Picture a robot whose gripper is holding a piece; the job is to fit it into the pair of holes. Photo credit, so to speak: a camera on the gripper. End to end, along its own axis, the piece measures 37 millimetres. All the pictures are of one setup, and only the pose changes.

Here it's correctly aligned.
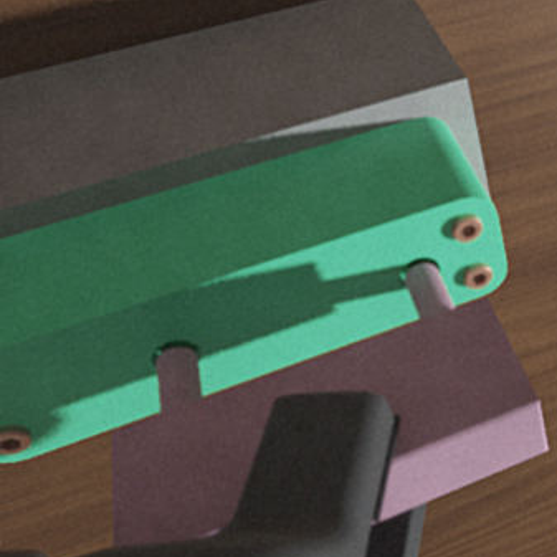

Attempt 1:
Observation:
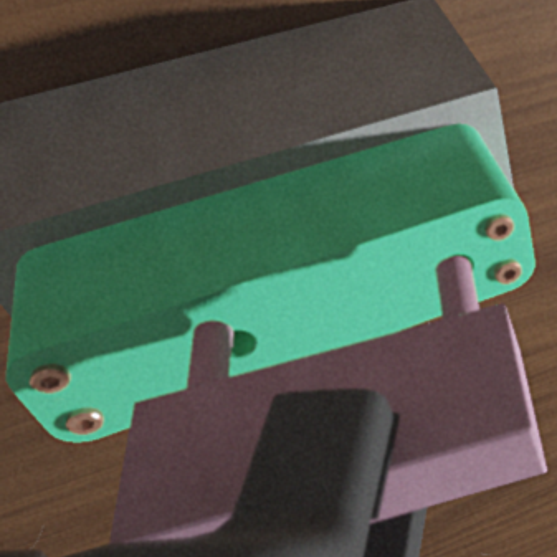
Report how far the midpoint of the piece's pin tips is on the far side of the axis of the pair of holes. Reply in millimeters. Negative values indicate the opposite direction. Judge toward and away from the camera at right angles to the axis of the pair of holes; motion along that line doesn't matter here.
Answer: -9
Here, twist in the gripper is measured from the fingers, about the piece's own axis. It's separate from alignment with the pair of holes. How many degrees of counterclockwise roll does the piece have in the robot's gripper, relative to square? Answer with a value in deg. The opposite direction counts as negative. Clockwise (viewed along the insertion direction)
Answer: +4
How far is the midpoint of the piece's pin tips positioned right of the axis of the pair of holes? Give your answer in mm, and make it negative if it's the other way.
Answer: -2
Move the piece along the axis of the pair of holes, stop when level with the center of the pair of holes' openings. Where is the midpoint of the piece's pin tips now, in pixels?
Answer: x=326, y=271
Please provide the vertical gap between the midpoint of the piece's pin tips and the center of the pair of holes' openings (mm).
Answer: 7

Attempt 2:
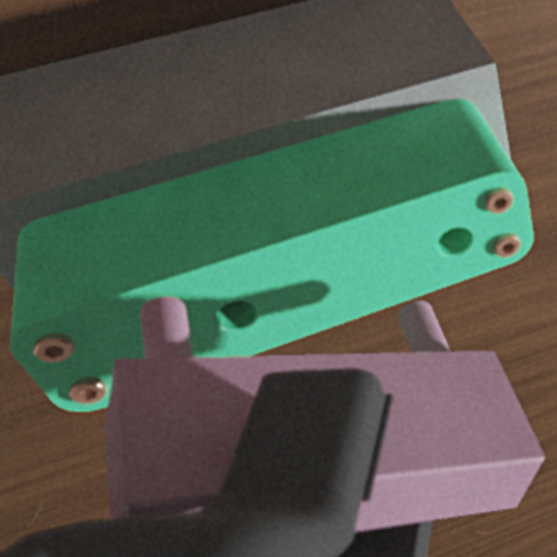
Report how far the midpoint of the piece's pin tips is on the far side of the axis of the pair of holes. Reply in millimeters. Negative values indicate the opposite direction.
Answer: -6
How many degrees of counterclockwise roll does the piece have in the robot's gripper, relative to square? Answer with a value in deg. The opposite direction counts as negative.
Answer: -29
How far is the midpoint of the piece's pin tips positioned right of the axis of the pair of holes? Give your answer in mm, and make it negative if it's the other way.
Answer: -9
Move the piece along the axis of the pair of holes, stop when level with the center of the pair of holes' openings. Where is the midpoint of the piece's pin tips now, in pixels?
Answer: x=287, y=267
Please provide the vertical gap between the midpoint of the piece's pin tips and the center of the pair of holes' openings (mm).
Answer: 10

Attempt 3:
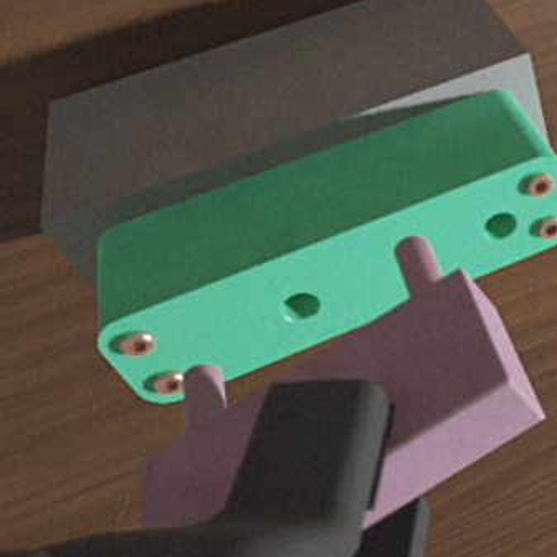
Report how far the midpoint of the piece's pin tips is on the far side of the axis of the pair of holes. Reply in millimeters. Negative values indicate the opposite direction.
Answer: -10
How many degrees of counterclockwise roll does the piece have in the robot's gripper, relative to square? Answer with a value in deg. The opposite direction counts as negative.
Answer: +19
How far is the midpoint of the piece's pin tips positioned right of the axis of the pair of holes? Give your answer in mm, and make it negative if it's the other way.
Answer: -17
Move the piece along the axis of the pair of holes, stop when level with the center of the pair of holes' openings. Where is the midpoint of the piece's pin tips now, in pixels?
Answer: x=292, y=256
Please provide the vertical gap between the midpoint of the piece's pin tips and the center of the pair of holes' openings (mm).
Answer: 14

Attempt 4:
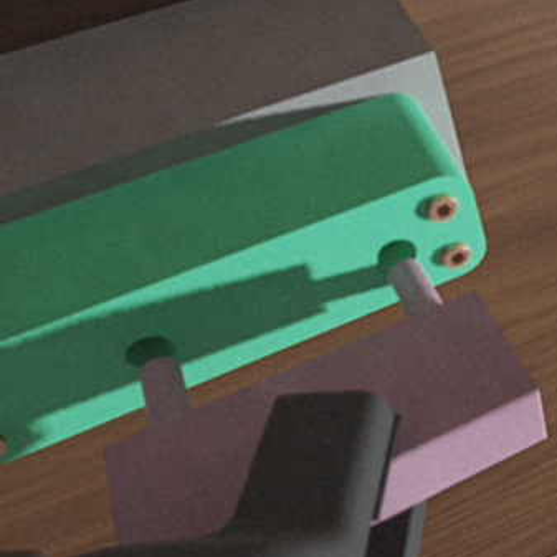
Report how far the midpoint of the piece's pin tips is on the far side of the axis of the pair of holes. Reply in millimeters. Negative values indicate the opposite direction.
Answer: +3
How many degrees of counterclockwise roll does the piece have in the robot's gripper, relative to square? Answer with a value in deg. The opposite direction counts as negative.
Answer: 0
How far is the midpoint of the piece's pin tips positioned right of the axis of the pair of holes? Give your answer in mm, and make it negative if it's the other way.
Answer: +1
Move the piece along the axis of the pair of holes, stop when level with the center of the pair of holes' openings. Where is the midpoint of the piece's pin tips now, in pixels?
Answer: x=286, y=313
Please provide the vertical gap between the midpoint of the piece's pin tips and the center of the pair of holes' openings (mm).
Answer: 1

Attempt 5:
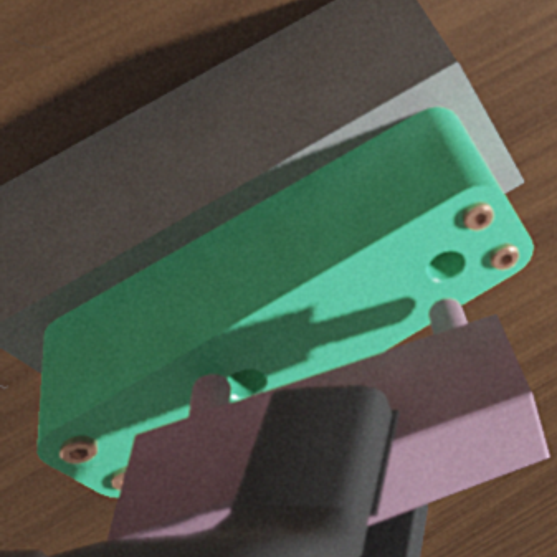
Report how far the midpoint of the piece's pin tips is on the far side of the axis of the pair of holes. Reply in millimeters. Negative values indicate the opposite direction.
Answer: +1
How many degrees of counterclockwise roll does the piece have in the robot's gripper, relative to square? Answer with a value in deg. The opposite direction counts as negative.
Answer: +2
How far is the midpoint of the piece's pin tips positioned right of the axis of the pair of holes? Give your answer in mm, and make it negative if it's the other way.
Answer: -3
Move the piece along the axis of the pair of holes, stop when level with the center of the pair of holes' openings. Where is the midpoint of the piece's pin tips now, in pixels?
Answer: x=328, y=335
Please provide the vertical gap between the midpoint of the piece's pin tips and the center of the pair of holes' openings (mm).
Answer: 3

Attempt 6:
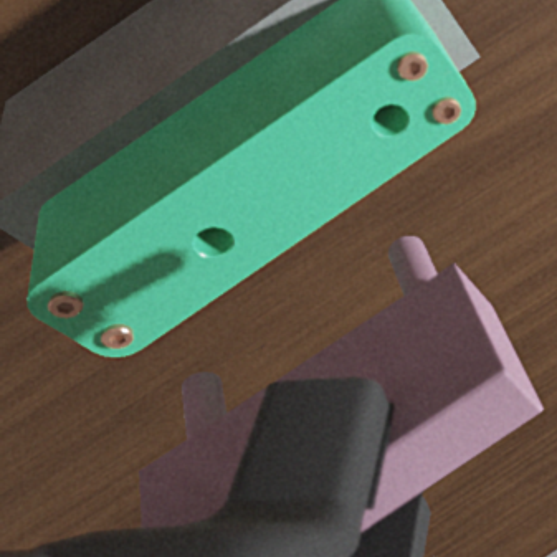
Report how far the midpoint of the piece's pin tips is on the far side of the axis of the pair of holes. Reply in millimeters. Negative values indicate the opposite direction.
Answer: +7
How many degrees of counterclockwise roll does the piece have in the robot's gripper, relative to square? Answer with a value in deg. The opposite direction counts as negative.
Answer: +20
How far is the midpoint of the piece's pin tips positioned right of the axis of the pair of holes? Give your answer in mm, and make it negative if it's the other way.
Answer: -5
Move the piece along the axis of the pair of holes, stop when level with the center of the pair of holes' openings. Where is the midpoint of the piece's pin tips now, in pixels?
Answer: x=281, y=217
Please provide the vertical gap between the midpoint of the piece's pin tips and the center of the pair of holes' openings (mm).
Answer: 27
